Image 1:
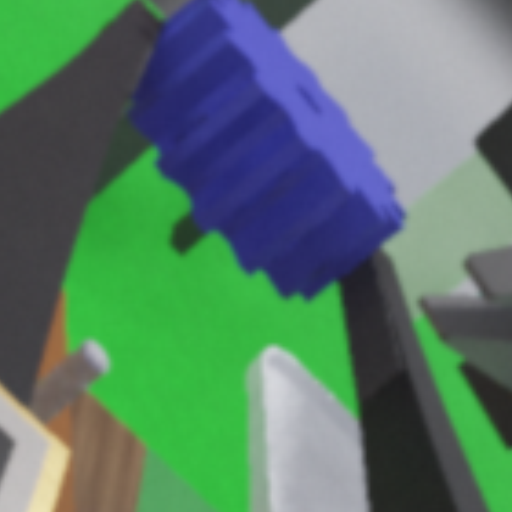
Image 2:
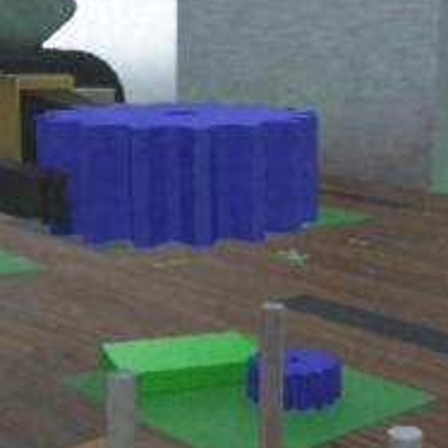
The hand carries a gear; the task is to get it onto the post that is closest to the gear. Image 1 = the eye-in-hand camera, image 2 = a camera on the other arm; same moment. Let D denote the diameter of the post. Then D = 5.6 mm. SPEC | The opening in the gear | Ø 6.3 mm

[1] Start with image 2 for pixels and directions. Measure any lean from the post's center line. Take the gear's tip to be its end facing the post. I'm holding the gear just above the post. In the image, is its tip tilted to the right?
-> Yes
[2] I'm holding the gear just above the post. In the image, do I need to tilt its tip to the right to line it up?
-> No
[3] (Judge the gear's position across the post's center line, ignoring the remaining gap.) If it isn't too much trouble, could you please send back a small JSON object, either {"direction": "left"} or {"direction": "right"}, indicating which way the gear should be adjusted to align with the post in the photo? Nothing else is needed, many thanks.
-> {"direction": "left"}
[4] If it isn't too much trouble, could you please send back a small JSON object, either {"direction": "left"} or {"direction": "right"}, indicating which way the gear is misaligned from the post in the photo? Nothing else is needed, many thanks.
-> {"direction": "right"}
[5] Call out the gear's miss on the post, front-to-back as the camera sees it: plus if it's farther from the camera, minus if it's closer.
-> -6 mm
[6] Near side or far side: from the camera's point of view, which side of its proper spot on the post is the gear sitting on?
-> Near side
